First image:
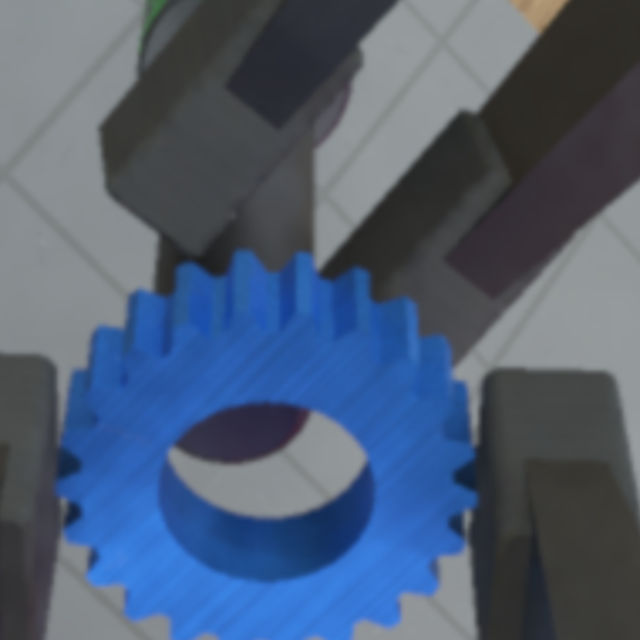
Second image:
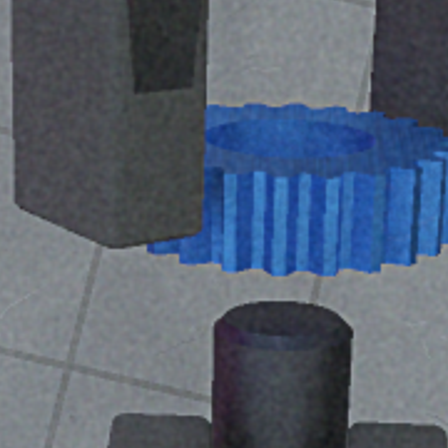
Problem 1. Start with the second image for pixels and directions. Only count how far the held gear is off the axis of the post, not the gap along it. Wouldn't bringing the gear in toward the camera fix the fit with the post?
No
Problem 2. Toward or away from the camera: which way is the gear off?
Toward the camera
